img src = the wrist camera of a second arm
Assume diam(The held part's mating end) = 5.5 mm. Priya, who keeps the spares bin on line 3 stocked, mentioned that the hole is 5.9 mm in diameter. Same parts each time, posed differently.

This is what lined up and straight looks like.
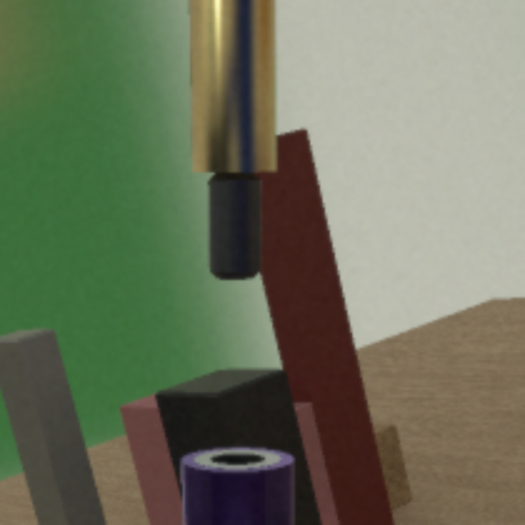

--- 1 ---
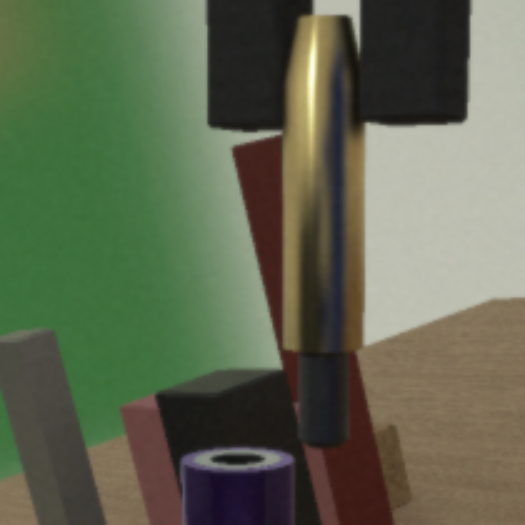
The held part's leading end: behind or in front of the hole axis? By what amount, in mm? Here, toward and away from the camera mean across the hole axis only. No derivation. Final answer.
Behind, 5 mm

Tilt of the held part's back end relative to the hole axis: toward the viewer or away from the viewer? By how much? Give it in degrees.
0°

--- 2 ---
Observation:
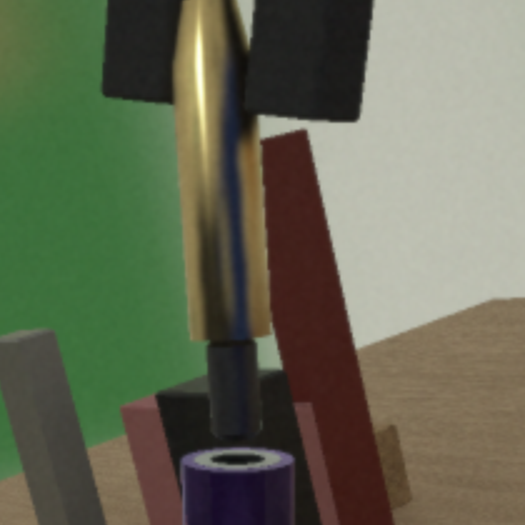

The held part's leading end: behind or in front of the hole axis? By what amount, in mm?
0 mm

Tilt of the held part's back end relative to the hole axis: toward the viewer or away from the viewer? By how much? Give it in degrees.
Away, 2°

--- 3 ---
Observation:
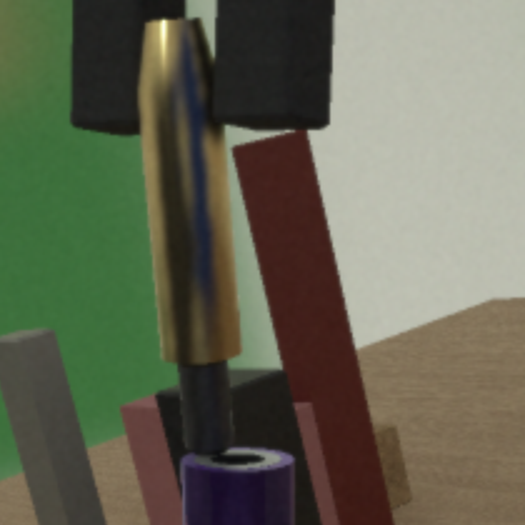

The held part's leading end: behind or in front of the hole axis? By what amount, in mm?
Behind, 3 mm

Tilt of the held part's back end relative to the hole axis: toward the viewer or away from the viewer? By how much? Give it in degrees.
Toward, 5°

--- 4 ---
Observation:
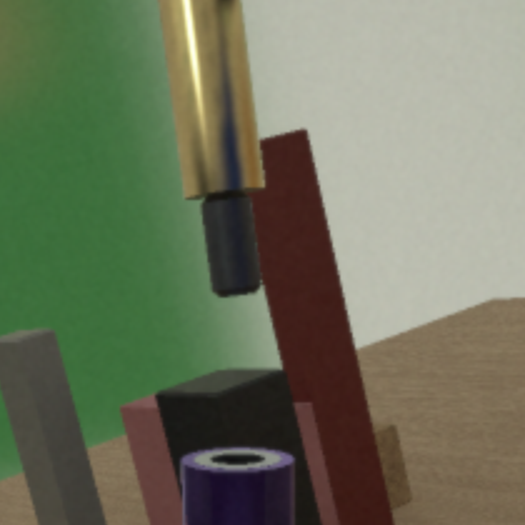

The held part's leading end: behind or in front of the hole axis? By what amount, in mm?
Behind, 3 mm

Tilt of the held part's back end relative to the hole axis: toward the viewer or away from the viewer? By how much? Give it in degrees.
Away, 5°

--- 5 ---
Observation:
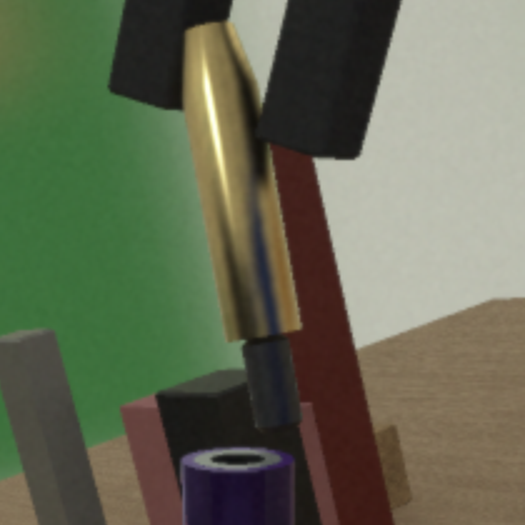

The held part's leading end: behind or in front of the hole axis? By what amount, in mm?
Behind, 8 mm

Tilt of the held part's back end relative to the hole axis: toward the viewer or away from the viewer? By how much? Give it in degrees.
Away, 6°
